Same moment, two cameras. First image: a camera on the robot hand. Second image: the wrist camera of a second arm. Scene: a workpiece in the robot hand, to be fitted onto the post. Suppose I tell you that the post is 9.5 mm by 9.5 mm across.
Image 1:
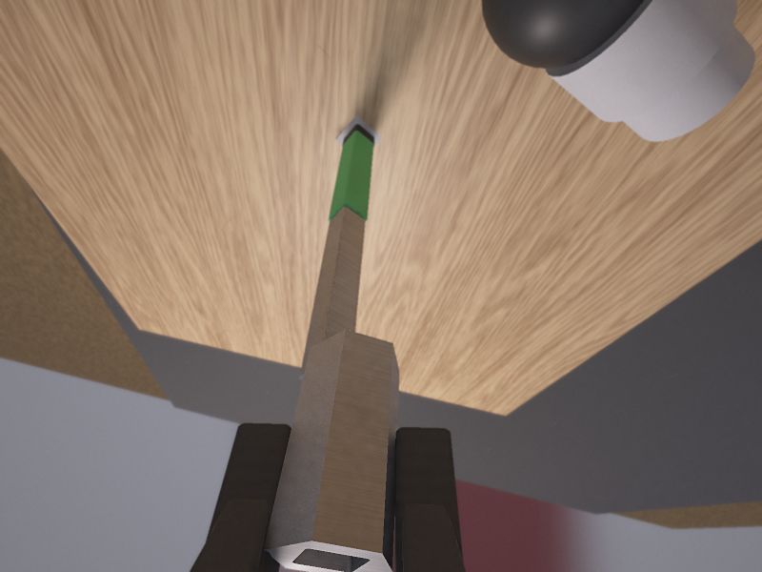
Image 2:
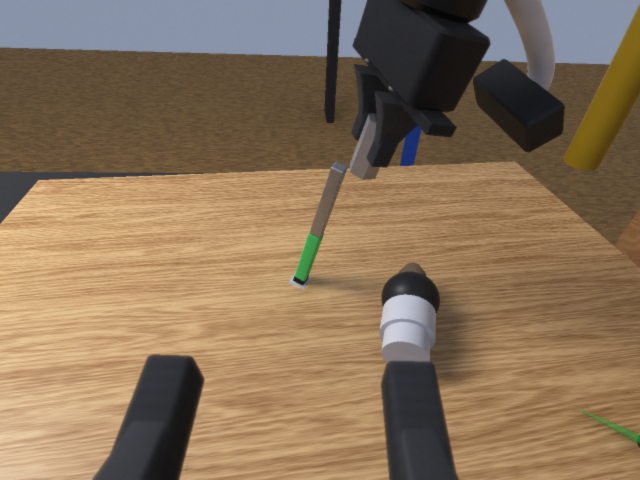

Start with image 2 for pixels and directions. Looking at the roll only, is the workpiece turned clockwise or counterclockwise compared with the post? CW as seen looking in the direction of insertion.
Counterclockwise
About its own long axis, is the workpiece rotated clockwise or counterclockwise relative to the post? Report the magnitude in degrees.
Counterclockwise, 20°
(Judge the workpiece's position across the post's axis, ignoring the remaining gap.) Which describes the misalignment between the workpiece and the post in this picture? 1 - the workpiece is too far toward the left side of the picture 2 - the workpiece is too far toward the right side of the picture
2
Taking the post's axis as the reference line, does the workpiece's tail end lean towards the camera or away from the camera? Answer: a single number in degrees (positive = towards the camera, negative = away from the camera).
-2
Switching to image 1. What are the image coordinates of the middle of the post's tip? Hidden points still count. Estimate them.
(324, 380)
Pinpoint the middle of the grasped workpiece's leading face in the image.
(356, 358)
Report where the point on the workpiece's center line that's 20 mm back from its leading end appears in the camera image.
(344, 448)
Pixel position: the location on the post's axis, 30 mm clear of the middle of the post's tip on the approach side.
(305, 516)
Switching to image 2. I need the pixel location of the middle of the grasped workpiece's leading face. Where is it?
(362, 171)
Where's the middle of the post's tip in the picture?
(339, 166)
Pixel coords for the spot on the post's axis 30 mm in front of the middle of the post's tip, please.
(353, 127)
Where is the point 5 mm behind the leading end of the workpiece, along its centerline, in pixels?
(364, 165)
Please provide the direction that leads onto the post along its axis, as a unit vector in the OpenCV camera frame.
[-0.25, 0.69, 0.68]
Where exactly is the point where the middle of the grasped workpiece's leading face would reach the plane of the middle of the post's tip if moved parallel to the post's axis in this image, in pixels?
(360, 174)
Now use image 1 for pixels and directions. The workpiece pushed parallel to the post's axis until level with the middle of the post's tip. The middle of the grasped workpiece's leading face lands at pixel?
(356, 349)
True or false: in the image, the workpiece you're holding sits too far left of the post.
False
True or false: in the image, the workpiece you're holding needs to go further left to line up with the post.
True
